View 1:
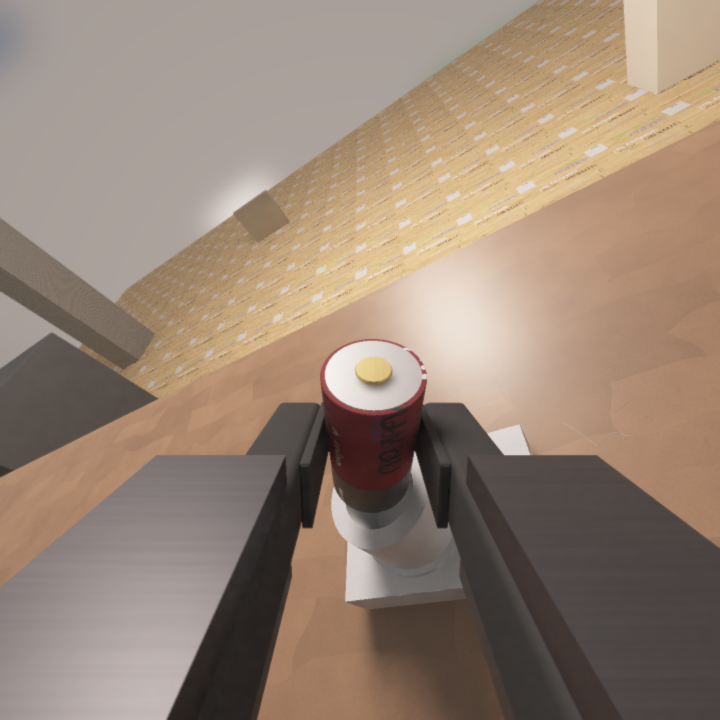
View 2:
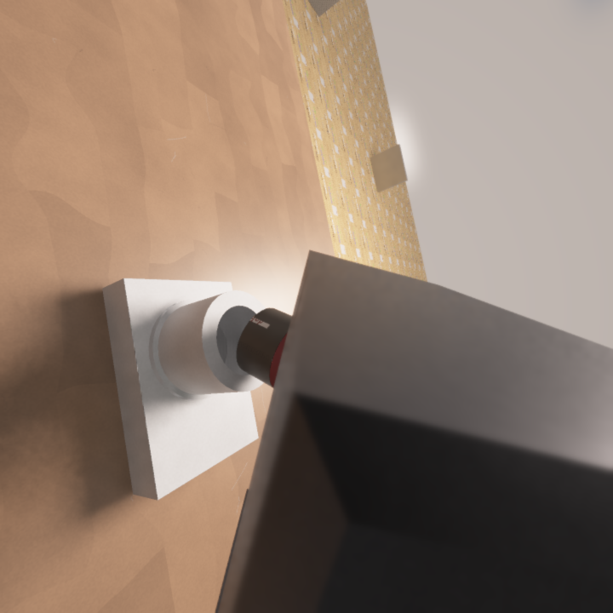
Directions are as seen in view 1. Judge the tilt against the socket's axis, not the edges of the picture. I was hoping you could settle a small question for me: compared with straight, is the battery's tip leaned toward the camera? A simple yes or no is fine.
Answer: No

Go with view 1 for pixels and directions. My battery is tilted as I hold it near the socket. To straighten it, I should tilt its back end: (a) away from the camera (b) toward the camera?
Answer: a

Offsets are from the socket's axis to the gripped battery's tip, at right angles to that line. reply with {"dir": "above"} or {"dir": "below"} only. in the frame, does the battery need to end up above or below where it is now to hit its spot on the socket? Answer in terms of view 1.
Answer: {"dir": "below"}

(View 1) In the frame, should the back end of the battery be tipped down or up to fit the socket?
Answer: down

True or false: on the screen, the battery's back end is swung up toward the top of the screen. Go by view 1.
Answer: True
